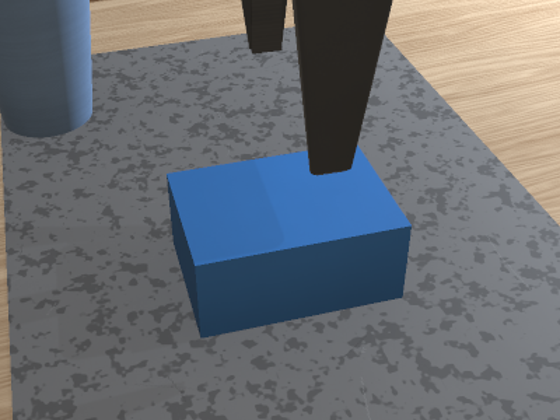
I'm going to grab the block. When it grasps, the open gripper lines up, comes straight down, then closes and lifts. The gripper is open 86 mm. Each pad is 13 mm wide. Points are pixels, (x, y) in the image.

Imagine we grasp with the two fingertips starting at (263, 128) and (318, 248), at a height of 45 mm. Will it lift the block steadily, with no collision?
No
